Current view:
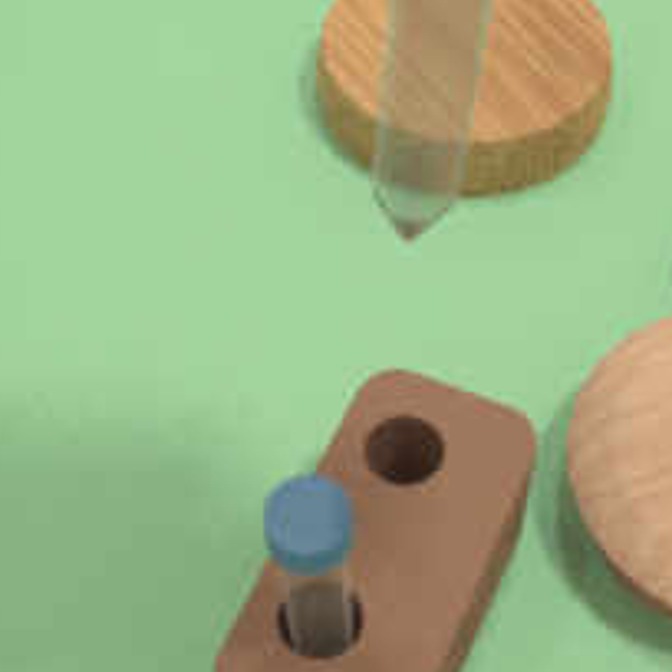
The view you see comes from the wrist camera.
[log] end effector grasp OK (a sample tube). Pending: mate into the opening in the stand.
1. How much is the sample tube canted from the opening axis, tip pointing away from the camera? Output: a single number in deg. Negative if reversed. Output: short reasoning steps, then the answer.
If it were straight, the sample tube would be seen about 39° from end-on
It's seen about 36° from end-on
Its tail end leans 39 - 36 = 3° closer to the camera, so its tip points farther from the camera
Answer: +3
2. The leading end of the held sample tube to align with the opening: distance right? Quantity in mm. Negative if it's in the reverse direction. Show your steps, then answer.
Tip at [408, 233], opening at [404, 450]
Gap along the axis ≈ 74.2 mm
Pushed straight in, it lands at [404, 516]
Its miss has a component of 0.8 px right
Scale that way ≈ 5.94 px/mm
Offset = 0.8 / 5.94 = 0.1 mm
Answer: -0.1
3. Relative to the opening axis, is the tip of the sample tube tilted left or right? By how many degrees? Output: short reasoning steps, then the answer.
Tip at [408, 233]
30 mm back along its center line: [432, 63]
If it were straight, that would be at [410, 52]
The difference has a component of 22.1 px right
At about 9.61 px/mm, that's 22.1 / 9.61 = 2.3 mm
Its tail end leans asin(2.3 / 30) = 4° that way, so its tip points left
Answer: Left, 4°
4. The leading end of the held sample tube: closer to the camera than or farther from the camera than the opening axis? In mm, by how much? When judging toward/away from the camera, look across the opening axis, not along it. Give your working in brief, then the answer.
Tip at [408, 233], opening at [404, 450]
Gap along the axis ≈ 74.2 mm
Pushed straight in, it lands at [404, 516]
Its miss has a component of 66.3 px closer to the camera
Scale that way ≈ 5.2 px/mm
Offset = 66.3 / 5.2 = 12.7 mm
Answer: Closer, 12.7 mm
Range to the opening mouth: 23.6 cm
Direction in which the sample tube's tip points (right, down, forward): [-0.08, 0.51, 0.86]
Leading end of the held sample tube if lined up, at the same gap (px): [407, 155]
